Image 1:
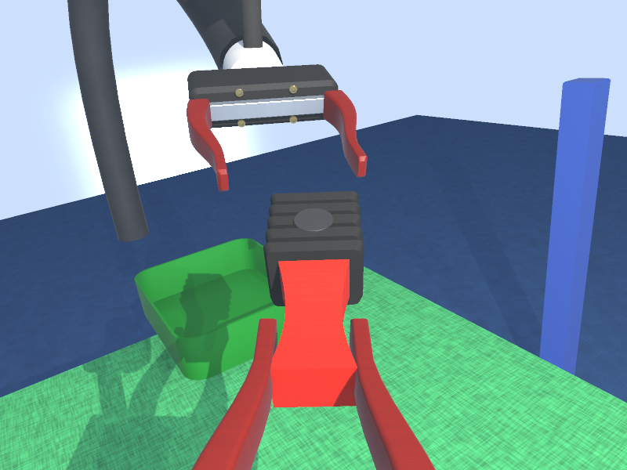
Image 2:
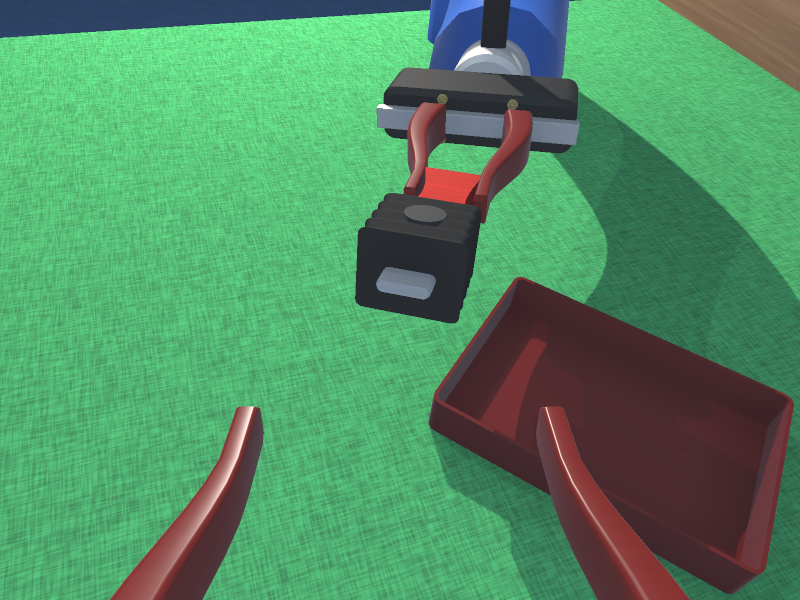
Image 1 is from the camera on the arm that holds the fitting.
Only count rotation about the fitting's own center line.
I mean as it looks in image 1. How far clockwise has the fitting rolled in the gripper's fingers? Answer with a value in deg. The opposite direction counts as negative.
-2.7
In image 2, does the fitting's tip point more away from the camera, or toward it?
toward
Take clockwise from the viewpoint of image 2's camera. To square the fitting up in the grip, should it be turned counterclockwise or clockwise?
counterclockwise
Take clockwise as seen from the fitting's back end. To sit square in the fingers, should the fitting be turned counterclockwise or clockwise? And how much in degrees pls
clockwise, 2.7 degrees
